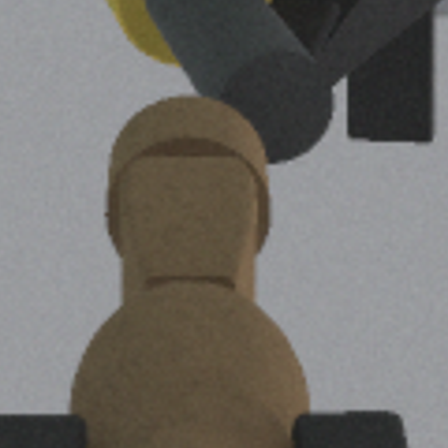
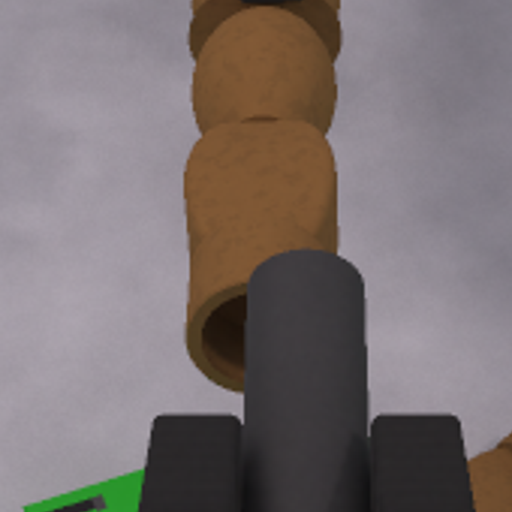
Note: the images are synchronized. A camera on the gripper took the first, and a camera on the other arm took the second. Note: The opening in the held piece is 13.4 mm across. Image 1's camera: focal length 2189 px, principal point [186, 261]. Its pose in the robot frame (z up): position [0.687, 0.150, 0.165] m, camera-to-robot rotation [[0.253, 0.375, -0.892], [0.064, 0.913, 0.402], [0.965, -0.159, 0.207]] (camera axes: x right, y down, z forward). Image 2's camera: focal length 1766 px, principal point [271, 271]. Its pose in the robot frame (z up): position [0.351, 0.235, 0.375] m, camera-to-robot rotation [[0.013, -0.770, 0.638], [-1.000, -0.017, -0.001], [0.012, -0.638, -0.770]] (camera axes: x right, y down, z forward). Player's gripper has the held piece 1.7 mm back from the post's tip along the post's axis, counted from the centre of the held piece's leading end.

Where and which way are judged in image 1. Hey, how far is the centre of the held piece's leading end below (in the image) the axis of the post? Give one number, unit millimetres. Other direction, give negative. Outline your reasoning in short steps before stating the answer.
Leading end at [188, 168], post at [276, 107]
Gap along the axis ≈ 1.7 mm
Pushed straight on, it lands at [185, 163]
Its miss has a component of 49.7 px toward the bottom of the picture
Scale that way ≈ 8.71 px/mm
Offset = 49.7 / 8.71 = 5.7 mm
=> 5.7
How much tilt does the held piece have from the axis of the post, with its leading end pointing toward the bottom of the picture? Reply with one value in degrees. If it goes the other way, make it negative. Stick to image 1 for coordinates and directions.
-1
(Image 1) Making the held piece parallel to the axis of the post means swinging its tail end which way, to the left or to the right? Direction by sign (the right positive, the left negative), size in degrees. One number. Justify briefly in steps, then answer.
Leading end at [188, 168]
50 mm back along its center line: [189, 380]
If it were straight, that would be at [298, 367]
The difference has a component of 106.7 px to the left
At about 11.28 px/mm, that's 106.7 / 11.28 = 9.5 mm
Its tail end leans asin(9.5 / 50) = 11° that way, so its leading end points to the right
=> 11
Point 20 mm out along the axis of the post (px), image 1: [322, 172]
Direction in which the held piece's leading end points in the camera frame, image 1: [0.00, -0.41, 0.91]
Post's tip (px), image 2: [305, 289]
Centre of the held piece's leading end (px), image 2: [259, 339]
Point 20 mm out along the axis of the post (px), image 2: [305, 163]
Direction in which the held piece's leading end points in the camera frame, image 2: [-0.01, 0.58, -0.81]
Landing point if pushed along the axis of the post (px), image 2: [259, 351]
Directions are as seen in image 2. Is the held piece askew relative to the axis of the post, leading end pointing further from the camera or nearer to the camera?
Nearer
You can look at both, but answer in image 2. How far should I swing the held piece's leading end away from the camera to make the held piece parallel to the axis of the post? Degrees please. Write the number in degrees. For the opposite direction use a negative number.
11
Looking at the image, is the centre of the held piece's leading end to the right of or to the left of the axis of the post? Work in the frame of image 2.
Left
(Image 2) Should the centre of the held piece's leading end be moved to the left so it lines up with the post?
No
